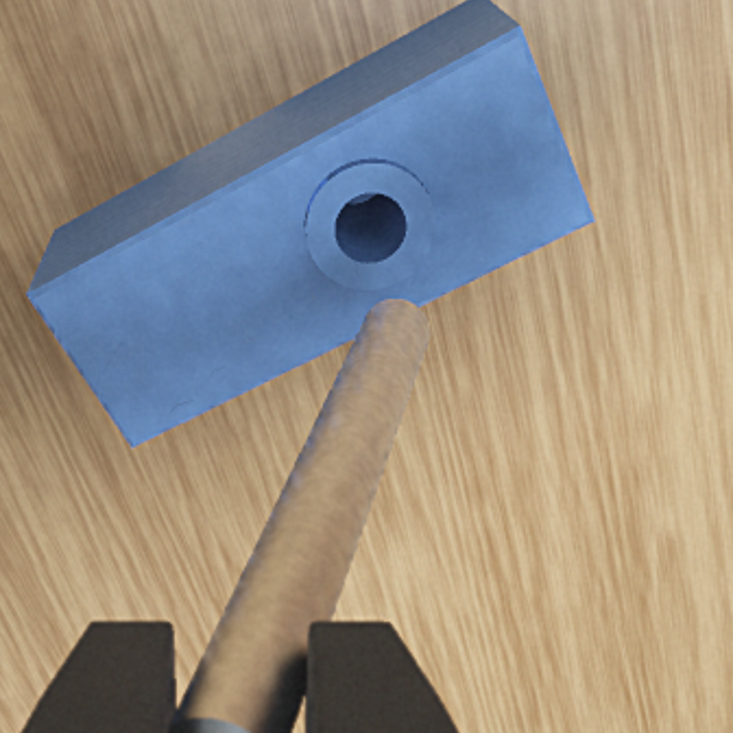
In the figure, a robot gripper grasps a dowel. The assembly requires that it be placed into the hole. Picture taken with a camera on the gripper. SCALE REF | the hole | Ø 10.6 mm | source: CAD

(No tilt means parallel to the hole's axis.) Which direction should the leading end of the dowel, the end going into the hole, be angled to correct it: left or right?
left
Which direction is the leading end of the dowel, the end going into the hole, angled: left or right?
right
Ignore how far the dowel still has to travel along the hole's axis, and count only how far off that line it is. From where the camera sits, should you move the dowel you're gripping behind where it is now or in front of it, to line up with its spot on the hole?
Behind
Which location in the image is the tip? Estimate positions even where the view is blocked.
(397, 327)
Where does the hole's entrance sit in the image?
(370, 228)
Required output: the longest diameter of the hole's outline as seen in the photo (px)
74
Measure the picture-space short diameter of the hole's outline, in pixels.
69
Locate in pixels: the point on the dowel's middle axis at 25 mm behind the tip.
(356, 427)
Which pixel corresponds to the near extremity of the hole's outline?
(360, 194)
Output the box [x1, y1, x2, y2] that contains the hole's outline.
[334, 192, 406, 263]
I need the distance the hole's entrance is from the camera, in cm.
17.0 cm
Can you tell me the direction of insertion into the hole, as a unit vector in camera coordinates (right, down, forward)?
[-0.01, -0.54, 0.84]
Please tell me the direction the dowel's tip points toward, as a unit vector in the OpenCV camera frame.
[0.26, -0.53, 0.81]
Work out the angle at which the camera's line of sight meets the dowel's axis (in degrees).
25
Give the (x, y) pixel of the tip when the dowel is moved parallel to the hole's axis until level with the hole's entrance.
(367, 222)
